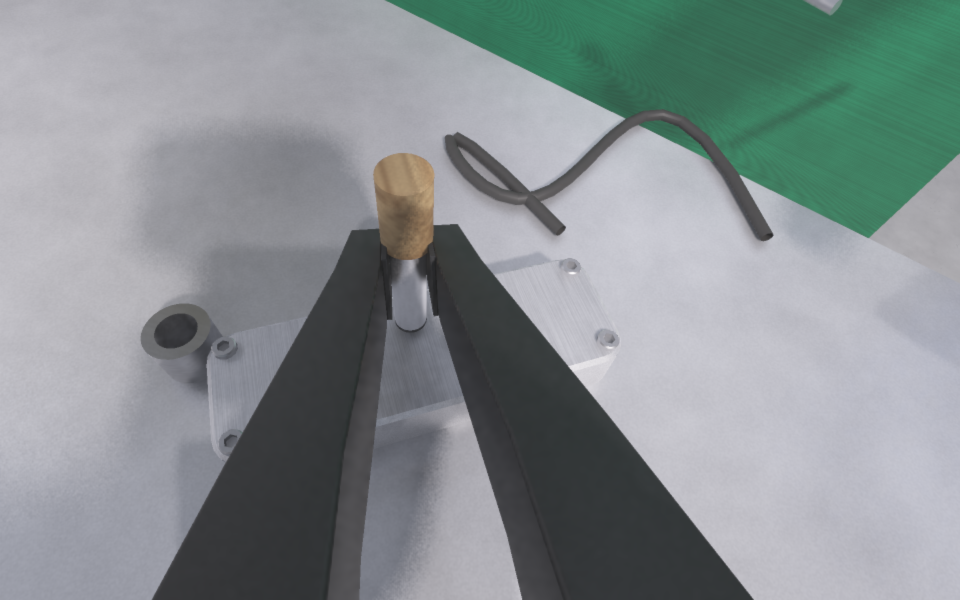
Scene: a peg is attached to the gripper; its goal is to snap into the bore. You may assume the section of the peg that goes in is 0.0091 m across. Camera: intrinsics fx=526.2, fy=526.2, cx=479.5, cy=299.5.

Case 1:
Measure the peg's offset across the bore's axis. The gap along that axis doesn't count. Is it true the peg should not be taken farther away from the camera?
No
